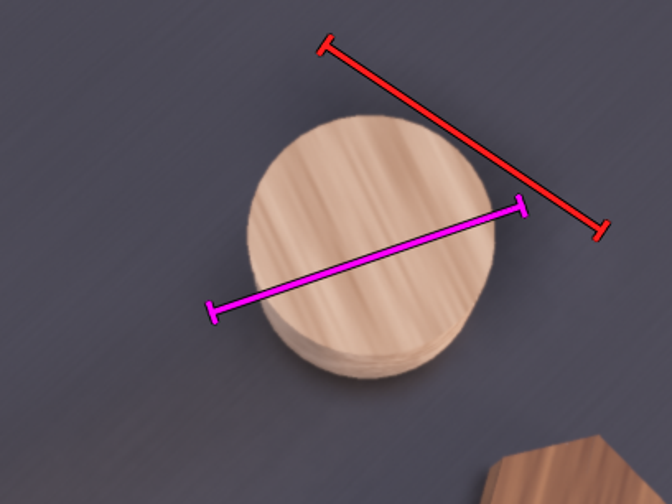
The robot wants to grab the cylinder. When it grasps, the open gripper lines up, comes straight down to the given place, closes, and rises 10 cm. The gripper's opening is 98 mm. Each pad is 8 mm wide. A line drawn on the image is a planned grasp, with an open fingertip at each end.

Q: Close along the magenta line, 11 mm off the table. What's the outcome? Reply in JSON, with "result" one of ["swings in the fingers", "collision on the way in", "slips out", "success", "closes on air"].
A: {"result": "success"}
